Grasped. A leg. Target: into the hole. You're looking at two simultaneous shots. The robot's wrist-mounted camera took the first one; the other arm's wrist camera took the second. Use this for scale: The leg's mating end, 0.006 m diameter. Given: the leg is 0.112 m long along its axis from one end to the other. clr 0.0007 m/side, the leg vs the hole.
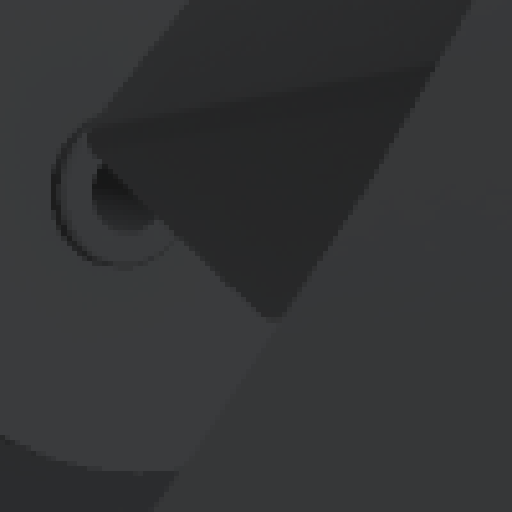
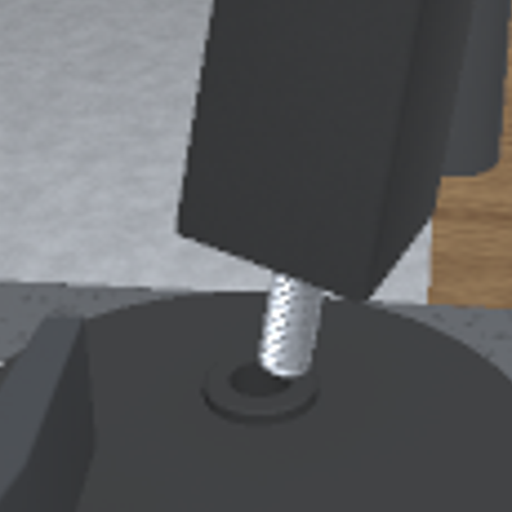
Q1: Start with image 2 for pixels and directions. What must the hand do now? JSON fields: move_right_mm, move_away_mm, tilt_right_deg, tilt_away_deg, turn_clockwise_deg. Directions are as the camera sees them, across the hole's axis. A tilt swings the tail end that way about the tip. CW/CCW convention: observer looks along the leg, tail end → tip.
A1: {"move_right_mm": -2.8, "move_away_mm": 2.9, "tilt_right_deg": -8, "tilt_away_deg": 7, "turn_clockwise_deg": 0}
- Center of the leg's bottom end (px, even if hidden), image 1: (139, 153)
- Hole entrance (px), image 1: (129, 191)
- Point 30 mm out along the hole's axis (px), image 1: (345, 225)
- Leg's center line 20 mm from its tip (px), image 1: (259, 132)
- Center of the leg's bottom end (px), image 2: (284, 361)
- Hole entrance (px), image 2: (260, 379)
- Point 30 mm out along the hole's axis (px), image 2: (254, 144)
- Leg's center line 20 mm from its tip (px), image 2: (309, 216)
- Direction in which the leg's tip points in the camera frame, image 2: [-0.16, 0.74, 0.65]
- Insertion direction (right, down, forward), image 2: [-0.01, 0.82, 0.57]
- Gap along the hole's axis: 4 mm
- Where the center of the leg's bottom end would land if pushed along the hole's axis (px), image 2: (284, 392)
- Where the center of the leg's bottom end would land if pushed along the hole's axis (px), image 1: (112, 149)
